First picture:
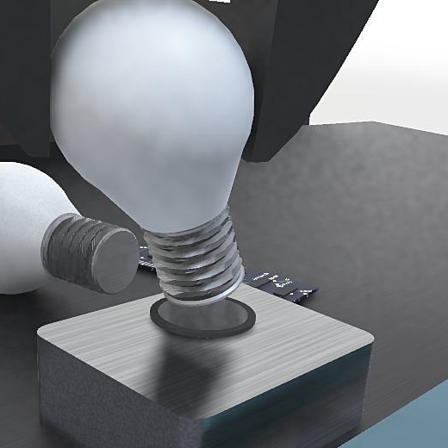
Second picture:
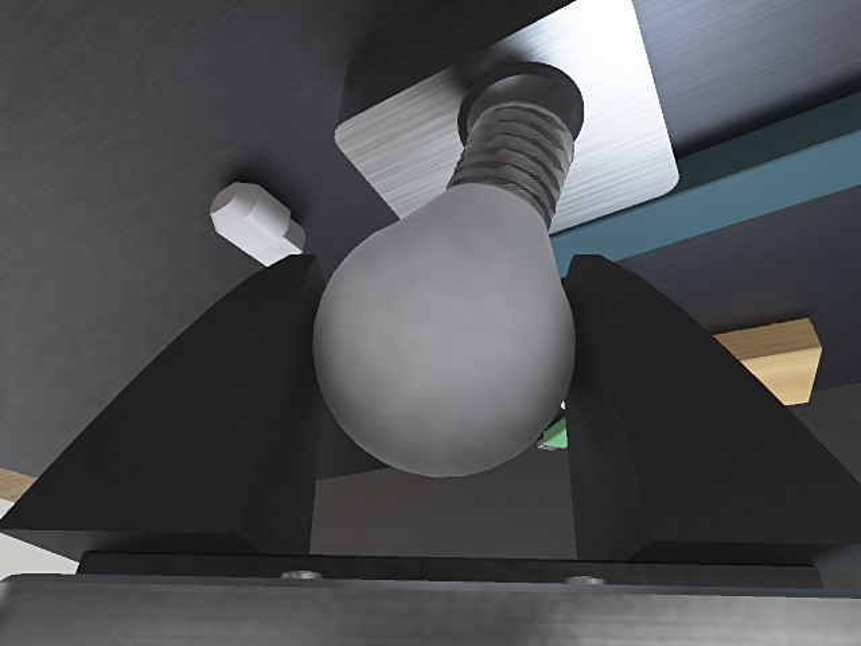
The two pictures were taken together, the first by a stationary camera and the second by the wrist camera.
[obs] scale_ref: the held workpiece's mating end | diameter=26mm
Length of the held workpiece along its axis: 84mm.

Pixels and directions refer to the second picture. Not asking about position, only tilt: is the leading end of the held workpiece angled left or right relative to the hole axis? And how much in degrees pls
21° right

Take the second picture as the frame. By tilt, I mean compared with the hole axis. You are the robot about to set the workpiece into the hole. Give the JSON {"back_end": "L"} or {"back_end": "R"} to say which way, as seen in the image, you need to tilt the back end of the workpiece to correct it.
{"back_end": "R"}

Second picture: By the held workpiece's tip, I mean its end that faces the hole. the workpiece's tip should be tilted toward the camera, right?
no

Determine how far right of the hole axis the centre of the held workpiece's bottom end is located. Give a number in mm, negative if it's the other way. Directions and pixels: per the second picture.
0.4

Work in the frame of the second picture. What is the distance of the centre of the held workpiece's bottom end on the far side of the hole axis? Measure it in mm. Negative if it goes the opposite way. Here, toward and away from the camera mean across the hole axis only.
-1.6
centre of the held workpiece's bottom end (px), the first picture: (203, 283)
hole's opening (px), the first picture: (203, 312)
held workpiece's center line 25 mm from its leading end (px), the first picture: (183, 211)
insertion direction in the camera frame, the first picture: [-0.09, 0.92, 0.37]
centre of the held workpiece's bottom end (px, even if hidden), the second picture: (524, 140)
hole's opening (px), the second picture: (520, 123)
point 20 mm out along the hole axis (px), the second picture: (526, 176)
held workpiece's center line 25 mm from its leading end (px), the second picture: (492, 220)
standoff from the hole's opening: 8.8 mm
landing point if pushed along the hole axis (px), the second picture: (521, 117)
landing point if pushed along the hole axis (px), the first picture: (202, 310)

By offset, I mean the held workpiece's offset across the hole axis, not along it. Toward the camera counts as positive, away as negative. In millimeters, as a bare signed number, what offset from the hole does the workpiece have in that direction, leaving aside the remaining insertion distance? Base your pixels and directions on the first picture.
-1.6

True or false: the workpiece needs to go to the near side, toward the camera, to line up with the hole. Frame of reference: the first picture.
True

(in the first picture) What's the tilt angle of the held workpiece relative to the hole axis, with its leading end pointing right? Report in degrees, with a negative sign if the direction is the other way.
16
